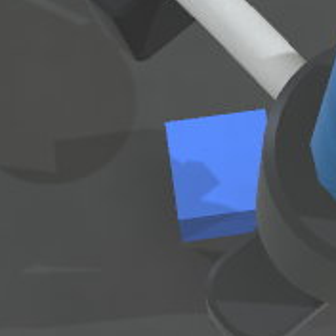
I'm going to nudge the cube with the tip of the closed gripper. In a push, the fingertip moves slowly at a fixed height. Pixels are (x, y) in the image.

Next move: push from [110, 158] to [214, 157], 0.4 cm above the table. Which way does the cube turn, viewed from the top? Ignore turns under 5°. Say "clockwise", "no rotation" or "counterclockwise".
clockwise

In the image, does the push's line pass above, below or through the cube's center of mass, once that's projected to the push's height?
Above it

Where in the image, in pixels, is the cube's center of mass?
[222, 178]

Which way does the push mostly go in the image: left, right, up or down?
right
